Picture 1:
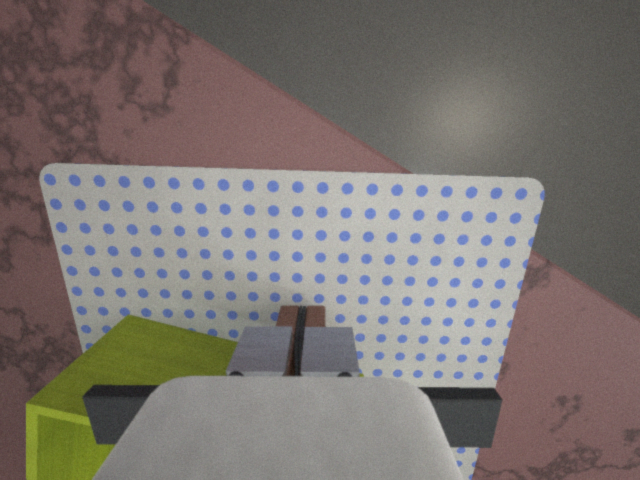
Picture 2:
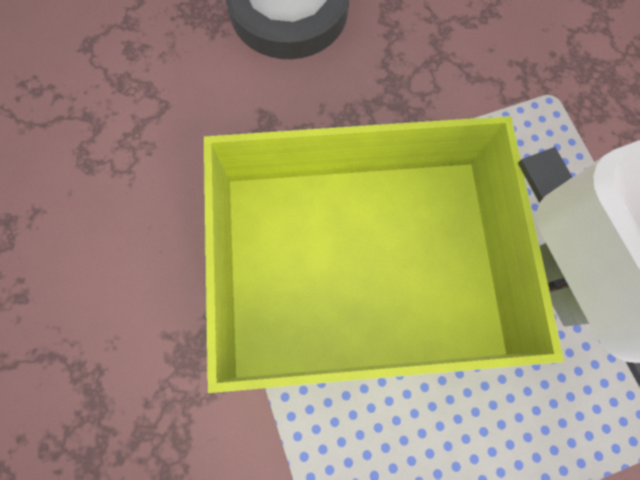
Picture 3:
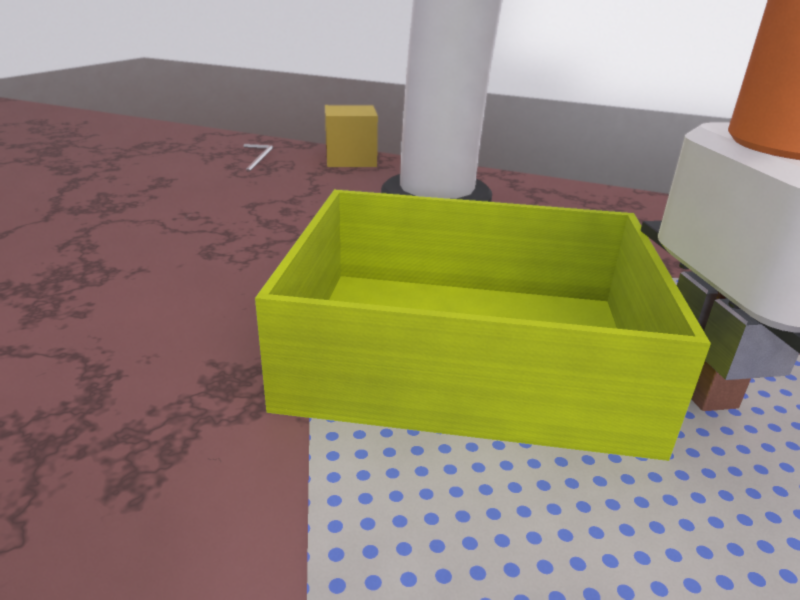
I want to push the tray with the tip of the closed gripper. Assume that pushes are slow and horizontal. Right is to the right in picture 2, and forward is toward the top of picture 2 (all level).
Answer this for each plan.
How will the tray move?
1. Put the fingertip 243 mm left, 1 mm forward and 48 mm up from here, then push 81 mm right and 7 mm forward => It slides along with almost no turn.
